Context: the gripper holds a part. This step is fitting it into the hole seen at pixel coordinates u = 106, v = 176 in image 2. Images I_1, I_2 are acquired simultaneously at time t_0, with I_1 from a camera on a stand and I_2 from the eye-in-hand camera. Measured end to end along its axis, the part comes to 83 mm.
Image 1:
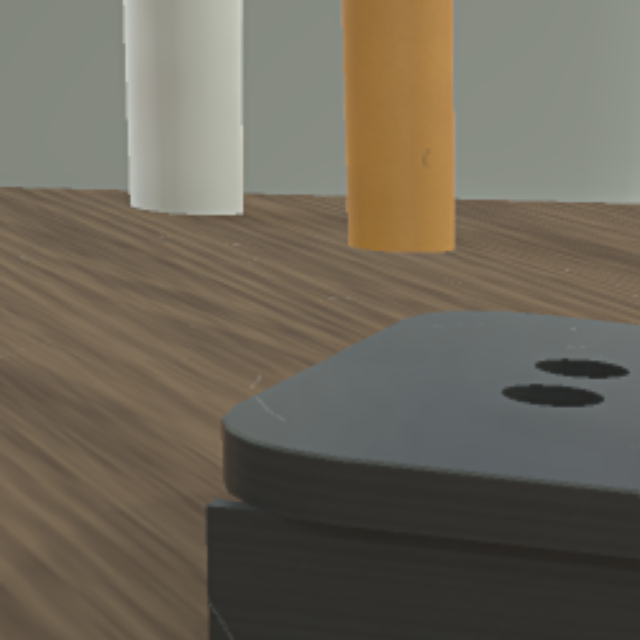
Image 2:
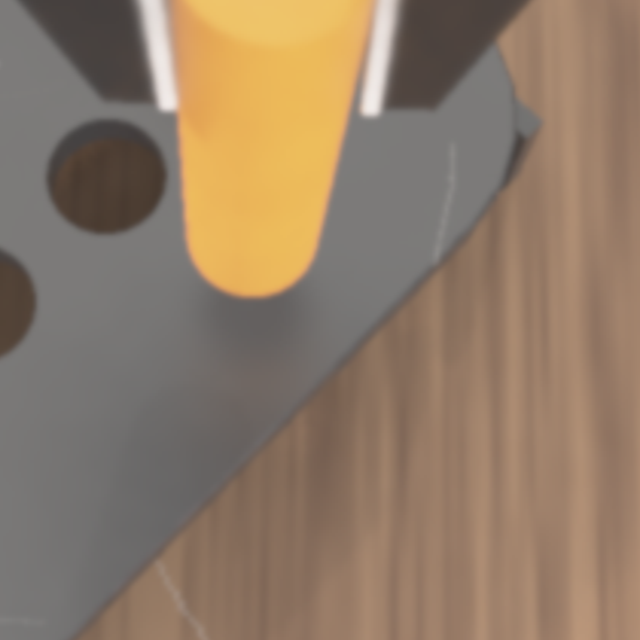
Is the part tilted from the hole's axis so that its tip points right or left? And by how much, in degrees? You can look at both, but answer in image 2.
left, 1.2°
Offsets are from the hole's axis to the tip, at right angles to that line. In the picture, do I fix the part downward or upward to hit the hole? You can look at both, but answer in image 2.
Fix it upward in the picture.
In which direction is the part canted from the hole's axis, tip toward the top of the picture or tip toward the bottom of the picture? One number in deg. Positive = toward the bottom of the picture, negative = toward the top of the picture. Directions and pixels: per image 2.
-1.8
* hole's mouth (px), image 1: [553, 395]
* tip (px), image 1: [402, 246]
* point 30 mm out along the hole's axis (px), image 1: [563, 169]
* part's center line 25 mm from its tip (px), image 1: [398, 44]
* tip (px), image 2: [252, 232]
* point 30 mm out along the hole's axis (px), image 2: [83, 93]
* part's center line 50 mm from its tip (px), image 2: [263, 94]
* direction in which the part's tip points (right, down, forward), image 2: [-0.01, 0.23, 0.97]
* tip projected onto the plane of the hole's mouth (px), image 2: [253, 272]
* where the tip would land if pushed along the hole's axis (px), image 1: [399, 384]
